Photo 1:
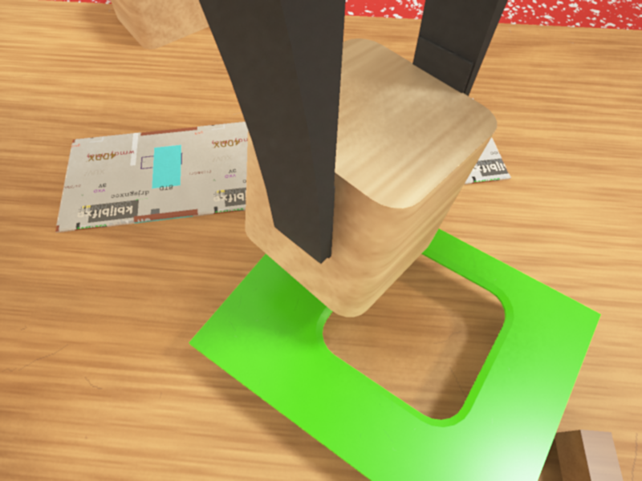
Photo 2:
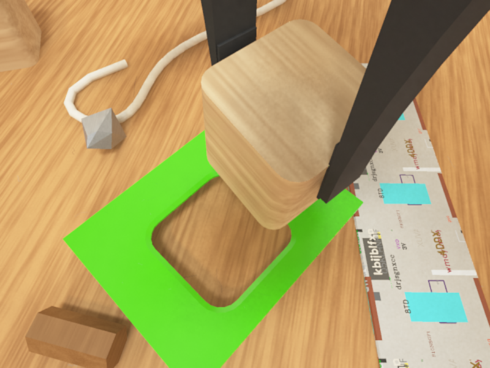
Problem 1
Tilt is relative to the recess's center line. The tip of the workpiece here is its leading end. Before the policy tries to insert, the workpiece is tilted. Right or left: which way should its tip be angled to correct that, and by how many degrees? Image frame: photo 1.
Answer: Right, 7 degrees
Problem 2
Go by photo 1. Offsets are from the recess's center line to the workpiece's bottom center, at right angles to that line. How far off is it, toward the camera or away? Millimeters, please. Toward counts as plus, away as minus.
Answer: -10.9 mm
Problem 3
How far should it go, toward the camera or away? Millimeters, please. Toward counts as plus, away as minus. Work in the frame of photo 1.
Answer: +10.9 mm
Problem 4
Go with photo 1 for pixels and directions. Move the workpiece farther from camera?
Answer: No
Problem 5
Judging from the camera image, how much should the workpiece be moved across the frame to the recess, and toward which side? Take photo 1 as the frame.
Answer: 27.1 mm toward the right
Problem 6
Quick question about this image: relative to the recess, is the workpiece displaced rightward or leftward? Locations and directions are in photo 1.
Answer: It's displaced leftward.
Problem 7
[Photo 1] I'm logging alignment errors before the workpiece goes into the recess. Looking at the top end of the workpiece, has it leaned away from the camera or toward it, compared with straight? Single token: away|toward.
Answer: away
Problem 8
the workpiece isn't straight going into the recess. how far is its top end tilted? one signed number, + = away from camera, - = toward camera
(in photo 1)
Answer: +7°
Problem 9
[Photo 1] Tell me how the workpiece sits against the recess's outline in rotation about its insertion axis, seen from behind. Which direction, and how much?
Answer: Clockwise, 7 degrees
